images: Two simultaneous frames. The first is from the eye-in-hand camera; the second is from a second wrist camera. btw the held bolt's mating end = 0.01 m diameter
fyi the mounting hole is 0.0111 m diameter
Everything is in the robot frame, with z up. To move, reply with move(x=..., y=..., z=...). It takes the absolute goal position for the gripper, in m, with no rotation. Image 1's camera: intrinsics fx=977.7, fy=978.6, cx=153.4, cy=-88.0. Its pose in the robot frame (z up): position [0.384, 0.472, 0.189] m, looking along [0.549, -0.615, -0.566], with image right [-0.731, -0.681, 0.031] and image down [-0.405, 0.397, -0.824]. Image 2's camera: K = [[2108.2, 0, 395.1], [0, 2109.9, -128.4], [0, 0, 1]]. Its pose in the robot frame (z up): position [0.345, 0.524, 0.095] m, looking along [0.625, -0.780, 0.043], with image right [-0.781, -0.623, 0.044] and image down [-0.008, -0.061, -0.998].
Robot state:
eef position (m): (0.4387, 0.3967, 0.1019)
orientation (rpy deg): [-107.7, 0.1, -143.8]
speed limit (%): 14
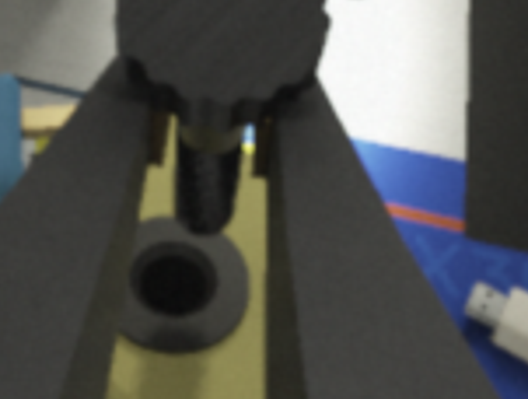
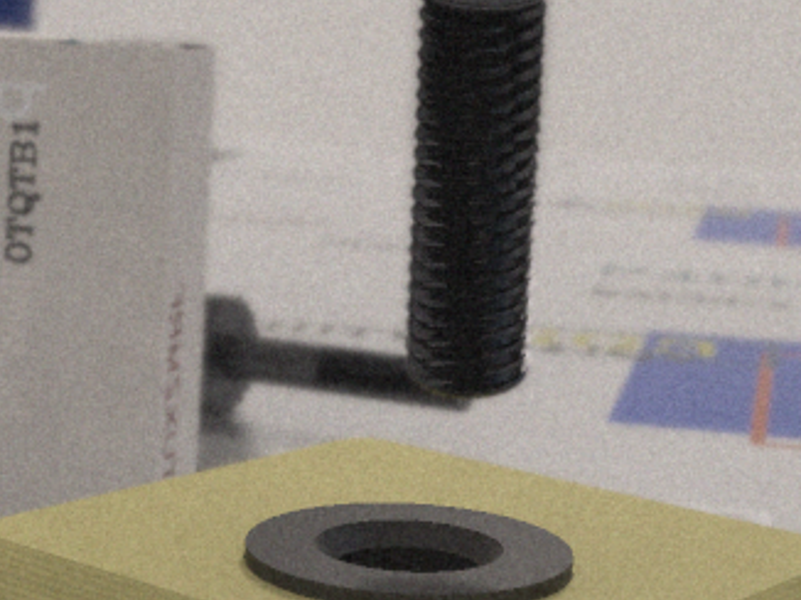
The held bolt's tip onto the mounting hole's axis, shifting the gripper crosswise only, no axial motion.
move(x=0.4391, y=0.4026, z=0.1019)
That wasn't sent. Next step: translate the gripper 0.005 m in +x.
move(x=0.4437, y=0.3967, z=0.1019)
